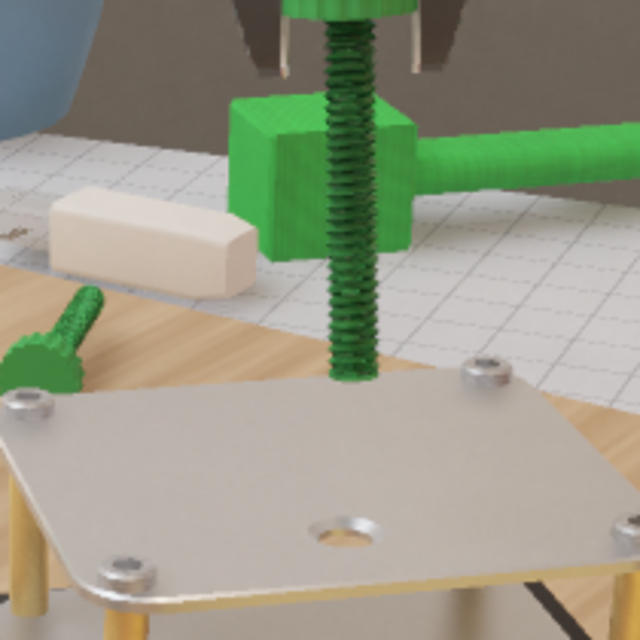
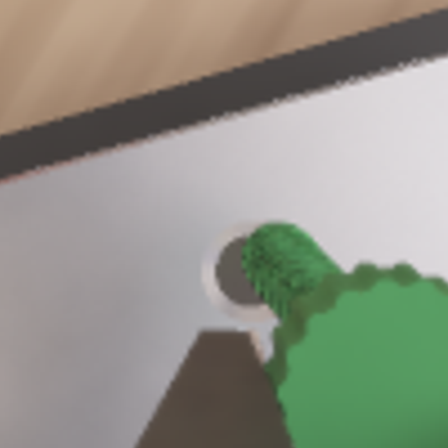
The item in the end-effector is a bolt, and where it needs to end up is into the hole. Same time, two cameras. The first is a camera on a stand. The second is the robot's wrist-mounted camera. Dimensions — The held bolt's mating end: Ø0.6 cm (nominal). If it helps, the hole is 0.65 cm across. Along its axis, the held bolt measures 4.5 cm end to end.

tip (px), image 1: [354, 377]
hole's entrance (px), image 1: [346, 532]
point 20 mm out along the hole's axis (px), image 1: [355, 366]
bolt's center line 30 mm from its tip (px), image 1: [350, 100]
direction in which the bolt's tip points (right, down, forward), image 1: [0.04, 0.92, 0.38]
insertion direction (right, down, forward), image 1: [-0.02, 0.86, 0.51]
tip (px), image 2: [277, 255]
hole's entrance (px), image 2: [252, 271]
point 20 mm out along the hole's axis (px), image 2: [275, 284]
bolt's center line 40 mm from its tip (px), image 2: [380, 376]
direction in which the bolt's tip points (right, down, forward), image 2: [-0.01, -0.17, 0.99]
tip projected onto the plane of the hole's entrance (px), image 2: [254, 246]
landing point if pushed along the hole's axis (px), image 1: [345, 539]

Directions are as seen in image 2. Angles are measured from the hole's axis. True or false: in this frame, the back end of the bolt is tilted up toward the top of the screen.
False

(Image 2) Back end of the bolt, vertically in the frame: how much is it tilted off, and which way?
8°, down

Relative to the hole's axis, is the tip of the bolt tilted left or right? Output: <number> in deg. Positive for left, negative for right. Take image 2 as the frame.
3

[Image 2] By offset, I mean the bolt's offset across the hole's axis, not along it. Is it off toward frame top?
Yes

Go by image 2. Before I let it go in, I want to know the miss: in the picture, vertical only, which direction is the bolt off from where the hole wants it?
Up

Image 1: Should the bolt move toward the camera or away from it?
away

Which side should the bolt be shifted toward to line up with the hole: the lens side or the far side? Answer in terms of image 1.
the far side
